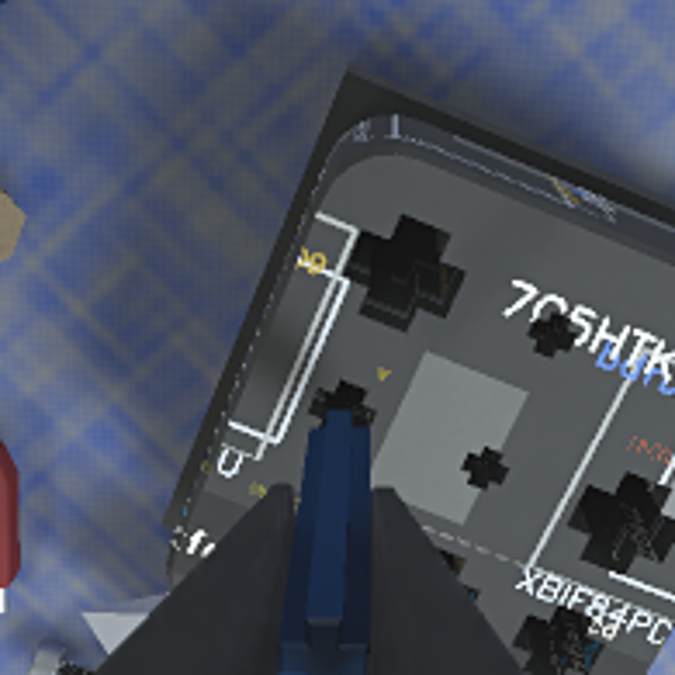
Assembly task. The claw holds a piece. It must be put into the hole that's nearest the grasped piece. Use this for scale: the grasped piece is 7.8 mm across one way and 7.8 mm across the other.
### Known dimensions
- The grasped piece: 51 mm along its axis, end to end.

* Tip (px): (339, 438)
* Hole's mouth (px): (342, 412)
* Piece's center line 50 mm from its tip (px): (324, 651)
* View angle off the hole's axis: 24°
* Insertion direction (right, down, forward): [0.04, -0.29, 0.96]
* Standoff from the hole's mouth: 8.6 mm
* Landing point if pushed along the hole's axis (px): (342, 411)
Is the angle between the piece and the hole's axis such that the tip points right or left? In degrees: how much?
Left, 1°
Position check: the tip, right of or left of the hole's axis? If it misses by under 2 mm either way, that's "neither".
neither
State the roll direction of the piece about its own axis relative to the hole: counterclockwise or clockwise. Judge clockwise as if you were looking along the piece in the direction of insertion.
Counterclockwise
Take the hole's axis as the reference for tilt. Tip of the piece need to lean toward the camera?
Yes
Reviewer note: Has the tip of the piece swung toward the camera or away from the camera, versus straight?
The tip has swung 4° away from the camera.
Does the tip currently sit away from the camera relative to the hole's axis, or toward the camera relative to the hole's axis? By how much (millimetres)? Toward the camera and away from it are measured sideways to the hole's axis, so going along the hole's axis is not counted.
Toward, 0.1 mm
